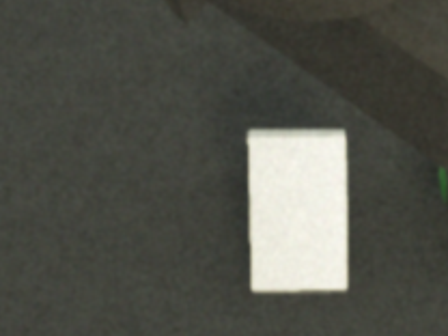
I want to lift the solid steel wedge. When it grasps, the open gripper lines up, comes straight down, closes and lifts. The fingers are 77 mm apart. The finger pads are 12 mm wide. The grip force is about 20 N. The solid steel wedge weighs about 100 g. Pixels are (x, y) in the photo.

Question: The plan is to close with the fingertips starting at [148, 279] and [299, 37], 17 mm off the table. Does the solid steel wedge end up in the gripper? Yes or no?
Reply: No
